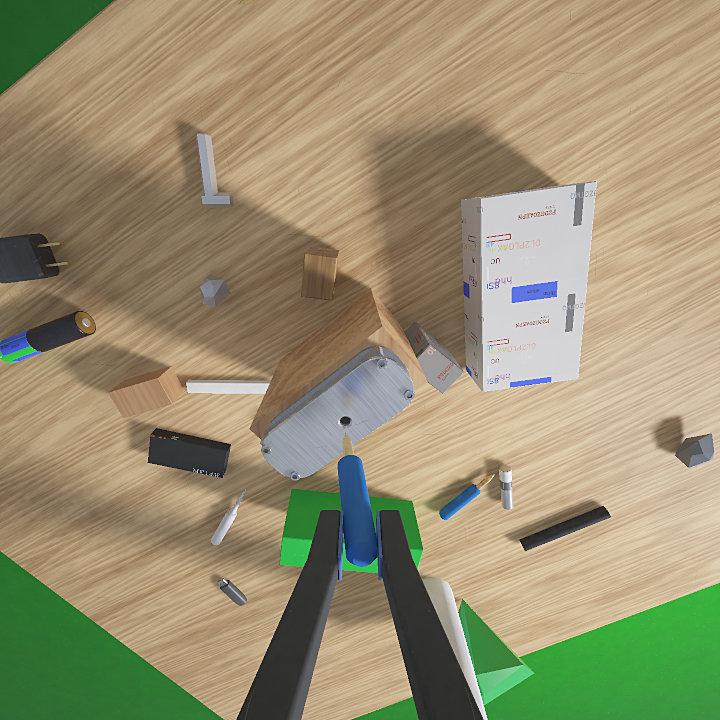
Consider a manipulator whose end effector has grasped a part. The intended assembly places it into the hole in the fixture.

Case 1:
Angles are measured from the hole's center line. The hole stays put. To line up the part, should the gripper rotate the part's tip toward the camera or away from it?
Rotate the tip 2° away from the camera.
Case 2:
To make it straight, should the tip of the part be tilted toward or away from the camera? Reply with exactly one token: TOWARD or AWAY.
AWAY
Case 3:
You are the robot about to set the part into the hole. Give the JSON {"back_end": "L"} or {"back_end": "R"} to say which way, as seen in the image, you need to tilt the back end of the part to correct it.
{"back_end": "L"}
